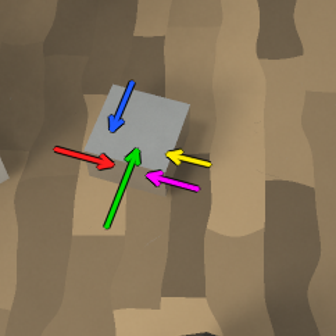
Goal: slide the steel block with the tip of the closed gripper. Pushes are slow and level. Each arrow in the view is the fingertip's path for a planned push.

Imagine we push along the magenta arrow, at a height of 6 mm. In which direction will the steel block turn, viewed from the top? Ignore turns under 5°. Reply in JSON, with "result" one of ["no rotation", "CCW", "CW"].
{"result": "CW"}
